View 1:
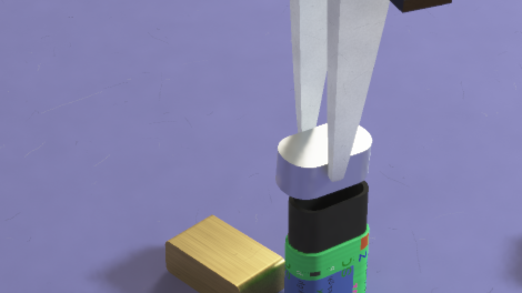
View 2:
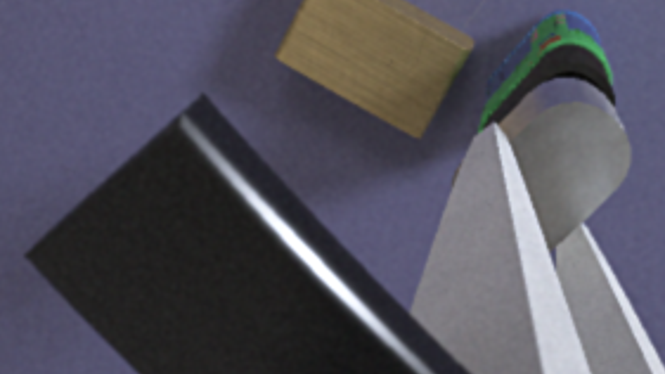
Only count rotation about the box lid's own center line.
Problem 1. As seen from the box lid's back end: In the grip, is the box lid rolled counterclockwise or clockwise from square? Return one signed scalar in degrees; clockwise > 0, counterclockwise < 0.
-8
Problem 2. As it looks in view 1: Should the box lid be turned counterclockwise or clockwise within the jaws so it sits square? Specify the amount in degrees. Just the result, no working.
Clockwise, 8°
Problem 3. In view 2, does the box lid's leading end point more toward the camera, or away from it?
Away
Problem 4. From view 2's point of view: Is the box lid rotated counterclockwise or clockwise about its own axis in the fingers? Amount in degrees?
Counterclockwise, 8°
